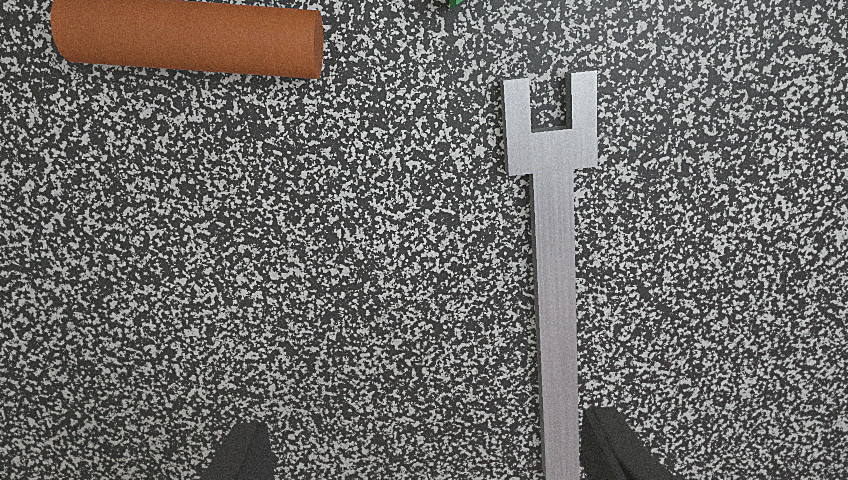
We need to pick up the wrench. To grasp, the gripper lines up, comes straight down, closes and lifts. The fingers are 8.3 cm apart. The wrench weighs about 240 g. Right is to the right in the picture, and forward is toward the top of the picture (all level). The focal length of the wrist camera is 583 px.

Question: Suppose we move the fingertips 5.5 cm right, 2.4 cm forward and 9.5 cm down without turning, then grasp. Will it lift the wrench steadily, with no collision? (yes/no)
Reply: yes

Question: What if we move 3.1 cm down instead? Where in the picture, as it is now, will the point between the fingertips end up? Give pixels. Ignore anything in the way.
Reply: [423, 377]

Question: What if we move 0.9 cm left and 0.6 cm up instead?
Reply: [390, 456]

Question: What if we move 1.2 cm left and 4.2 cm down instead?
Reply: [388, 360]

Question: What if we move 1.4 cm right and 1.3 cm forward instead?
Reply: [481, 397]
